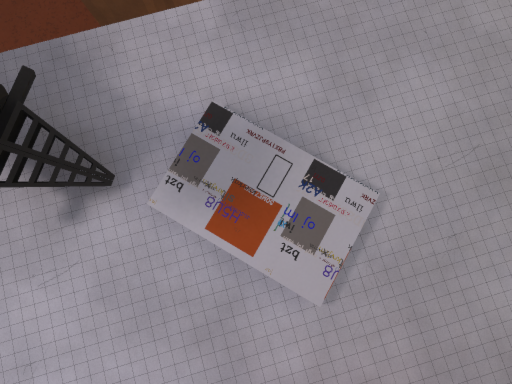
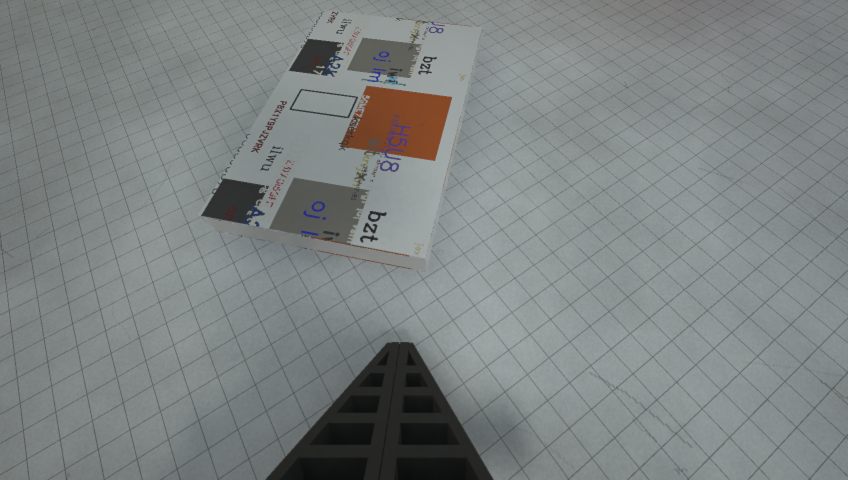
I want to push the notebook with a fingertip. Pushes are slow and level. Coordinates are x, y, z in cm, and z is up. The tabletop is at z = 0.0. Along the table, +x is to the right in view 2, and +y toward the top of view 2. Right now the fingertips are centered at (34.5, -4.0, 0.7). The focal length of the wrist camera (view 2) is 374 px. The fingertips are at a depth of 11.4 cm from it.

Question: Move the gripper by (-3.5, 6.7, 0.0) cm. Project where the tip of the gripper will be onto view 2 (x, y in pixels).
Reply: (316, 178)

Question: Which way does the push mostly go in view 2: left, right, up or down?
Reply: up

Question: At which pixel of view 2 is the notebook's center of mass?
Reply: (364, 116)

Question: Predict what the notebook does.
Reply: It slides, and turns clockwise by about 10° (seen from above).
